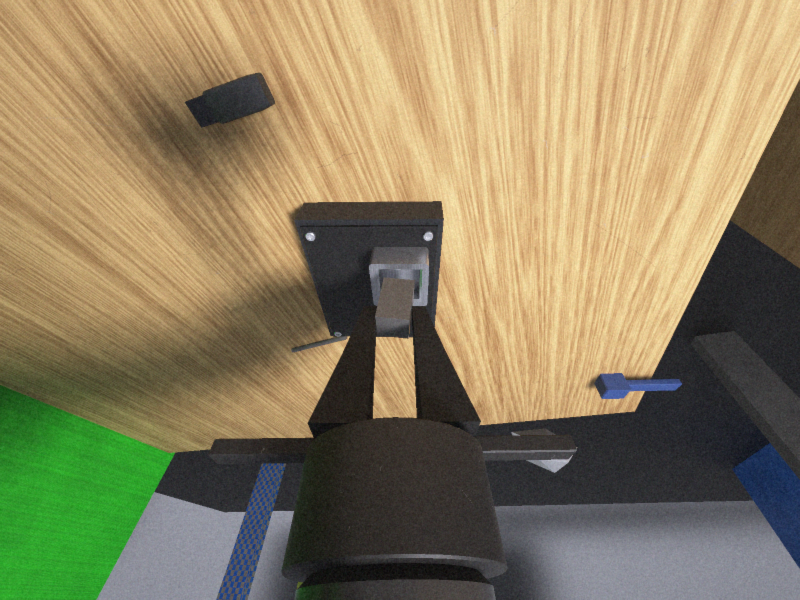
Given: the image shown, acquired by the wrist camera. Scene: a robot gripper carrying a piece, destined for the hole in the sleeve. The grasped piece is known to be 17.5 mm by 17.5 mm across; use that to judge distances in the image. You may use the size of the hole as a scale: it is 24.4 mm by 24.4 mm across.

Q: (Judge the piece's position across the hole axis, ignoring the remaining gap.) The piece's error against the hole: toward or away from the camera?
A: Toward

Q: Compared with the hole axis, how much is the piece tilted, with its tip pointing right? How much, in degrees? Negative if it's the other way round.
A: 4.9

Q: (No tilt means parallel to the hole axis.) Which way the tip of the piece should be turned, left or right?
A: It should be turned to the left.

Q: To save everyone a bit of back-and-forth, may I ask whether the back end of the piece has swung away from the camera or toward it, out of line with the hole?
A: Away

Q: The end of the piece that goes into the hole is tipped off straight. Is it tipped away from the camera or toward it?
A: toward
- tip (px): [399, 288]
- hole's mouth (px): [399, 286]
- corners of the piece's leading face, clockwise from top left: [383, 277], [414, 280], [413, 299], [385, 297]
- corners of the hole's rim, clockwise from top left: [378, 270], [419, 271], [419, 300], [381, 300]
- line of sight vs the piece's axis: 48.9°
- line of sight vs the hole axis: 42.5°
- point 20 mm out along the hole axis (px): [398, 310]
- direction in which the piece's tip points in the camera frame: [0.13, -0.77, 0.63]
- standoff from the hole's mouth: 7.3 mm
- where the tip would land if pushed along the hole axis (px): [399, 280]
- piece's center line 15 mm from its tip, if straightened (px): [398, 307]
